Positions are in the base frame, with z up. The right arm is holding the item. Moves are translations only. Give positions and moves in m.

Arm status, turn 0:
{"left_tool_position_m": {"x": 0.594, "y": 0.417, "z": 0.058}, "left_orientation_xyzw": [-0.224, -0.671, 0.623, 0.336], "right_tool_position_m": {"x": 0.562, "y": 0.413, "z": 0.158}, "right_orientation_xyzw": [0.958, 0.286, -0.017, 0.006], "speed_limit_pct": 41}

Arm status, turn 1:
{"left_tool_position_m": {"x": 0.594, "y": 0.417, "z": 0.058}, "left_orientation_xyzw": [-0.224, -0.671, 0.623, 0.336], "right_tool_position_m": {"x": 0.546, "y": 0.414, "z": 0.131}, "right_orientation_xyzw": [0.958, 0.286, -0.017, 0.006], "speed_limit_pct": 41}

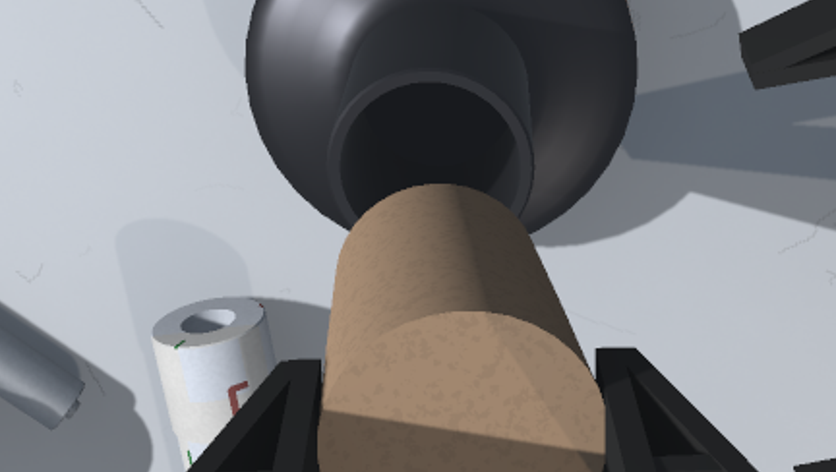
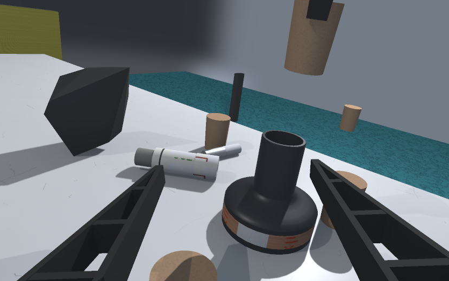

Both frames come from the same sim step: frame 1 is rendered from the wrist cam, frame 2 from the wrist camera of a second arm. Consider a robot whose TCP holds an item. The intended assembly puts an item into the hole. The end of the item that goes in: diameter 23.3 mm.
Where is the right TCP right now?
{"x": 0.546, "y": 0.414, "z": 0.131}
